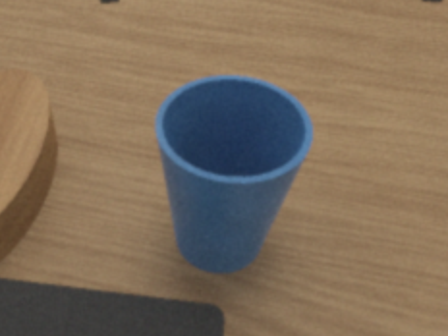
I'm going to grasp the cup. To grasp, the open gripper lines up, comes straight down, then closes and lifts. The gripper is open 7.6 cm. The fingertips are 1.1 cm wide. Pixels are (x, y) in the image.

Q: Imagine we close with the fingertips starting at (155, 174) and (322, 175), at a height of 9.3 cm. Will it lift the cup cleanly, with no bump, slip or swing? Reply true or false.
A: false
